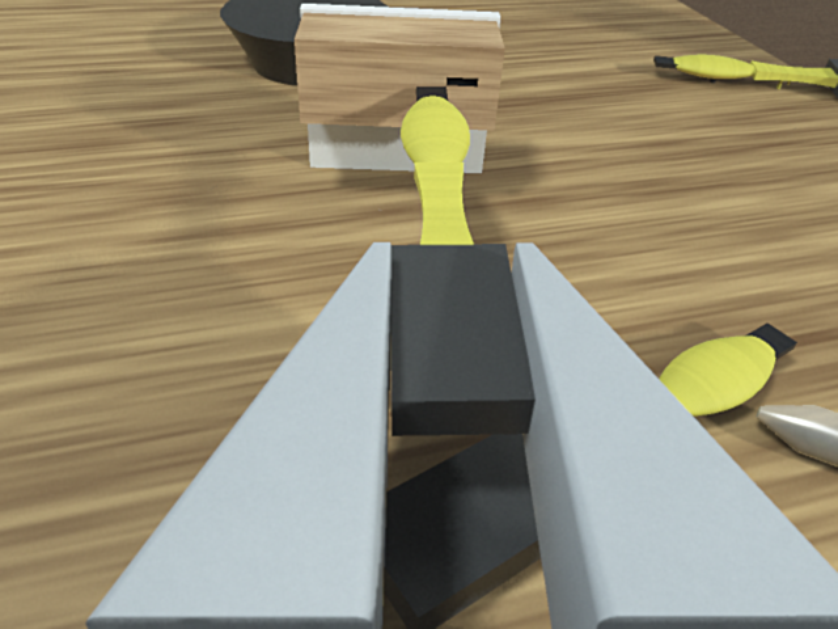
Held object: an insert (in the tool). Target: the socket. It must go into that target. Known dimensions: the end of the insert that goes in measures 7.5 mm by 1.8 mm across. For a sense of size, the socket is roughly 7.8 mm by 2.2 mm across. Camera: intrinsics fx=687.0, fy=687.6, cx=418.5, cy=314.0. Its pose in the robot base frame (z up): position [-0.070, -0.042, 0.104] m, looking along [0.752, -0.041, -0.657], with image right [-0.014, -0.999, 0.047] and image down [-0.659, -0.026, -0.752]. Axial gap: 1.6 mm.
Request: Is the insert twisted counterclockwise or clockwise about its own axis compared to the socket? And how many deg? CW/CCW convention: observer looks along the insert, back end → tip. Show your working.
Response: Across its tip, its midline runs from (415, 89) to (446, 89)
Matched to the socket, that would run from (416, 89) to (446, 90)
So it's rolled about 2° counterclockwise
Final answer: Counterclockwise, 2°

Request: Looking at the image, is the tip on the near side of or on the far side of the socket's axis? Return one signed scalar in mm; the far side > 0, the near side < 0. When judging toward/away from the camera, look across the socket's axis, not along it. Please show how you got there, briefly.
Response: Tip at (431, 89), socket at (462, 81)
Gap along the axis ≈ 1.6 mm
Pushed straight in, it lands at (430, 86)
Its miss has a component of 0.8 px to the far side
Scale that way ≈ 3.92 px/mm
Offset = 0.8 / 3.92 = 0.2 mm
Final answer: +0.2

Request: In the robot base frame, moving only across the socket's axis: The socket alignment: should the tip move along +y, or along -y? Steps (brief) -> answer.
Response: Move right ≈ 7.8 mm, along [0.00, -0.98, 0.18]
Move to the far side ≈ -0.2 mm, along [0.00, -0.18, -0.98]
y: 7.8 × -0.98 + -0.2 × -0.18 = -7.6 mm
Final answer: -y

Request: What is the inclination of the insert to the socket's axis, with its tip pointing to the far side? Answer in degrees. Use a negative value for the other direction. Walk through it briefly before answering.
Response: If it were straight, the insert would be seen about 23° from end-on
It's seen about 25° from end-on
Its back end leans 25 - 23 = 2° to the far side, so its tip points to the near side
Final answer: -2

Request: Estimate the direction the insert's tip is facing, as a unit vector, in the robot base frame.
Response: [1.00, 0.02, 0.03]

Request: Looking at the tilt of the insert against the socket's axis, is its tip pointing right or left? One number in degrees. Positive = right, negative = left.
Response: -1

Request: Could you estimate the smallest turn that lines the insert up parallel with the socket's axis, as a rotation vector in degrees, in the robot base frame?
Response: [0, 2, -1]

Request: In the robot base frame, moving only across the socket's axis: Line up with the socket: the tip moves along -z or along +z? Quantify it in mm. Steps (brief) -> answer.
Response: Move right ≈ 7.8 mm, along [0.00, -0.98, 0.18]
Move to the far side ≈ -0.2 mm, along [0.00, -0.18, -0.98]
z: 7.8 × 0.18 + -0.2 × -0.98 = 1.6 mm
Final answer: +z, 1.6 mm

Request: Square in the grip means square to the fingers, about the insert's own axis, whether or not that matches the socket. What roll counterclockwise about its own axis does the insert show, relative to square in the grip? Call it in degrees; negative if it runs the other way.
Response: 0

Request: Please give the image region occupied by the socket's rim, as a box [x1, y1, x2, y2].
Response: [446, 76, 478, 86]

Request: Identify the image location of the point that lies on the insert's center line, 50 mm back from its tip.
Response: (442, 204)

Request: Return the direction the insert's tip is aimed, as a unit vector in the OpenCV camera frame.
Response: [-0.03, -0.68, 0.73]

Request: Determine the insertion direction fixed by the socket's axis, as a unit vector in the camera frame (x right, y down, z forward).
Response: [-0.01, -0.66, 0.75]

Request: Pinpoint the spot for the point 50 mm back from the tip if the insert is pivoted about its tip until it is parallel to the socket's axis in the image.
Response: (438, 197)
